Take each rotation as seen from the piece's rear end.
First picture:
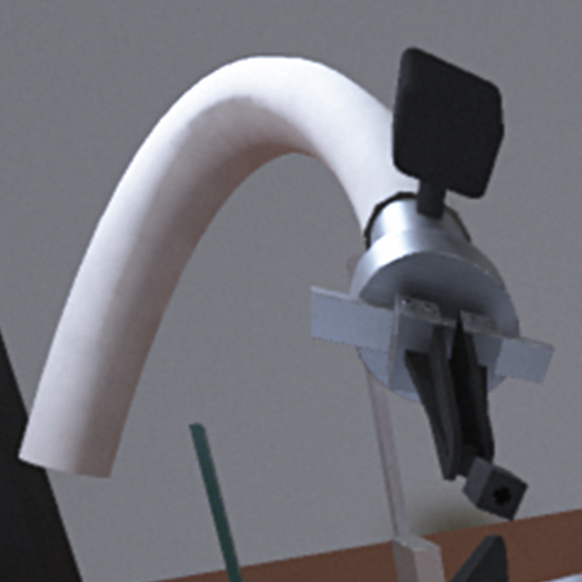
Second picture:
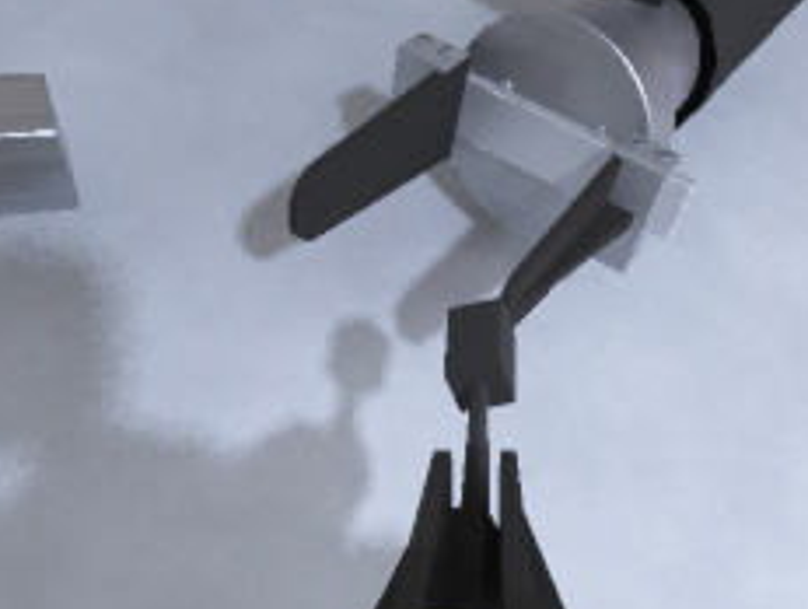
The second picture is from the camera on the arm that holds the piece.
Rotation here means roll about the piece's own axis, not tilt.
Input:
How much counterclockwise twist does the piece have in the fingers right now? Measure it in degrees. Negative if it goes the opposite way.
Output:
16
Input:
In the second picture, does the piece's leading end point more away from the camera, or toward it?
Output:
away
